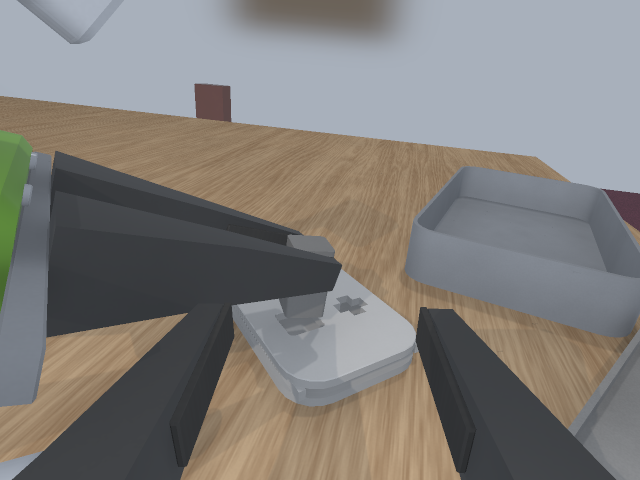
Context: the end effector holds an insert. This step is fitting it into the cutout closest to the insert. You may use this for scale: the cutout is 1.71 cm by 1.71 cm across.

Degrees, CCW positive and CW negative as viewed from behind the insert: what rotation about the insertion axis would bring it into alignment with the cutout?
15°
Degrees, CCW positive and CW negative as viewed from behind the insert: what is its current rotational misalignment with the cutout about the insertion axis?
-15°
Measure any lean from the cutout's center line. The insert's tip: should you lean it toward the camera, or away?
away
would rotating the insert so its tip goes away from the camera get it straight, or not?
yes
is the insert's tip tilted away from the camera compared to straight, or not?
no
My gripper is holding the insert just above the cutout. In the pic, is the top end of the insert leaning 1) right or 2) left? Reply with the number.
1
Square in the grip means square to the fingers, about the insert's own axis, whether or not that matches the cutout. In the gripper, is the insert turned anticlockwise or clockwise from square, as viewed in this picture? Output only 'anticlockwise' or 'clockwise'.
clockwise
